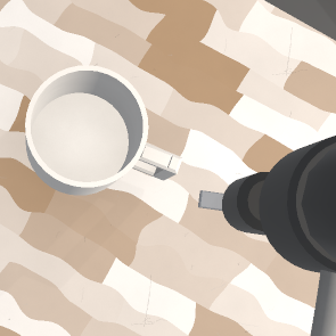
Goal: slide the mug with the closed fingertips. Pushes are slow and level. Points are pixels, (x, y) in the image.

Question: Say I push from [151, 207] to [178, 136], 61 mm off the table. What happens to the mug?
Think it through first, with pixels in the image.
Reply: In the image, it goes mostly up.
The center of mass is at [90, 138].
The push's line passes right of the center of mass.
Pushing up, right of the center of mass, turns it counterclockwise.
Answer: It slides, and turns counterclockwise by about 25° (seen from above).
